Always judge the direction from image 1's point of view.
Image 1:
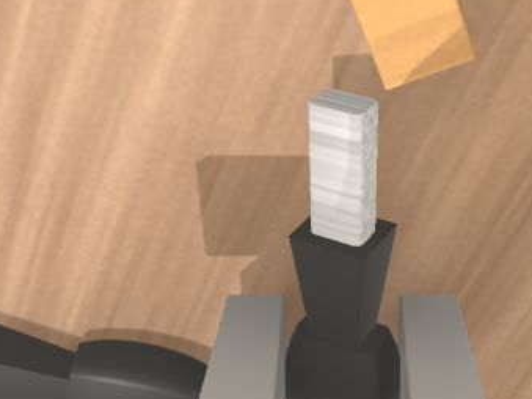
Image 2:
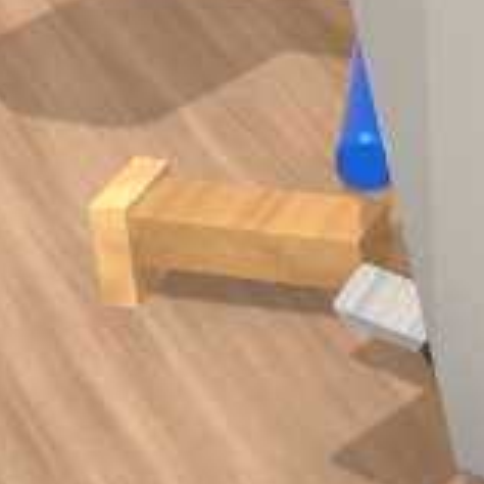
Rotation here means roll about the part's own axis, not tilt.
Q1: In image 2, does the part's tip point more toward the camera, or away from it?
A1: Away
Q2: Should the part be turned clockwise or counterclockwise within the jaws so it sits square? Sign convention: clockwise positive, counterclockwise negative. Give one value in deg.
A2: -28.7
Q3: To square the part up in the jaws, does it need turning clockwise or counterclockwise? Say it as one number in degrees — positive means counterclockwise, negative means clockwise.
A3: 28.7
